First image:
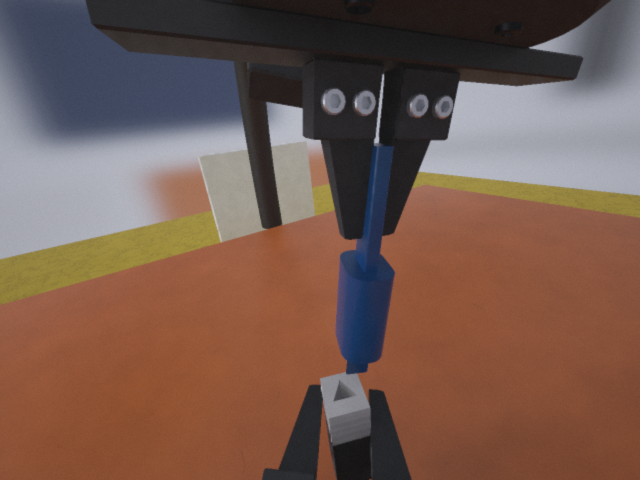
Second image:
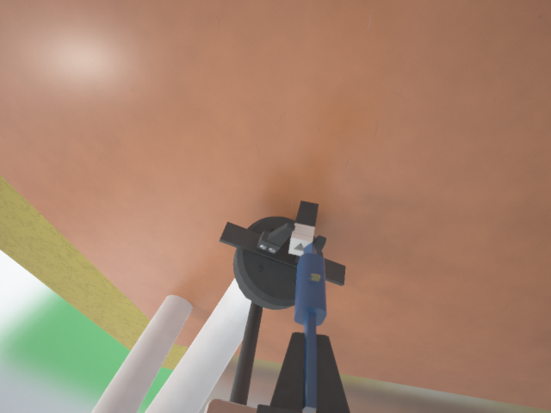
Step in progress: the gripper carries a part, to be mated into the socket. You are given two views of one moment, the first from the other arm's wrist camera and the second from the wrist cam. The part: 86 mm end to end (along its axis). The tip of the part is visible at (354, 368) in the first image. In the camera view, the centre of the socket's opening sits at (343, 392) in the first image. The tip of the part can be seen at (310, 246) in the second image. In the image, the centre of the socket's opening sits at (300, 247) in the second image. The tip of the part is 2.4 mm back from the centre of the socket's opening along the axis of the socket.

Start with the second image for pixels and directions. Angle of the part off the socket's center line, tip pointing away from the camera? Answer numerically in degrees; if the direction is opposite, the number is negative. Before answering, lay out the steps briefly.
If it were straight, the part would be seen about 47° from end-on
It's seen about 49° from end-on
Its tail end leans 49 - 47 = 2° away from the camera, so its tip points toward the camera
=> -2
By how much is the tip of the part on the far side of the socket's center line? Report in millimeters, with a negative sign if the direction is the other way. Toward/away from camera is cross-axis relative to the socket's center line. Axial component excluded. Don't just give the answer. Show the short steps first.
The second image: tip at (310, 246), socket at (300, 247)
The first image: tip at (354, 368), socket at (343, 392)
Let g be the gap along the axis, d the offset away from the second image's camera, and s the offset to the right in the second image
s ≈ 6.9 mm
In the second image it looks -2.9 mm out along the axis: 0.74 g + 0.67 d - 0.02 s = -2.9
In the first image it looks 7.9 mm out along the axis: 0.6 g - 0.78 d + 0.16 s = 7.9
Solving: g = 2.4 mm, d = -6.8 mm
=> -6.8
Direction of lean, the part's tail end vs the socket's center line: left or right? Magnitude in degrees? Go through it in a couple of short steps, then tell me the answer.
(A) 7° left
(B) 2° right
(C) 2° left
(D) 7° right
Tip at (310, 246)
50 mm back along its center line: (309, 319)
If it were straight, that would be at (298, 315)
The difference has a component of 11.7 px right
At about 1.96 px/mm, that's 11.7 / 1.96 = 6.0 mm
Its tail end leans asin(6.0 / 50) = 7° that way, so its tip points left
=> D
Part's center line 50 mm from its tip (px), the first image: (366, 260)
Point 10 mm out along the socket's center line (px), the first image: (341, 373)
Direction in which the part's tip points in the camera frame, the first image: [-0.02, 0.91, 0.40]
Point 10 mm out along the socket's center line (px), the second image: (297, 258)
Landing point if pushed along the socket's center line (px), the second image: (311, 243)
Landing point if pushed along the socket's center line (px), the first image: (355, 373)
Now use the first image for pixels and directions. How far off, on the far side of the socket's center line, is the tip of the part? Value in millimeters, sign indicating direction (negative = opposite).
8.2
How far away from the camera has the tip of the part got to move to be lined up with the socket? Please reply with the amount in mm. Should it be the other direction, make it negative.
-8.2
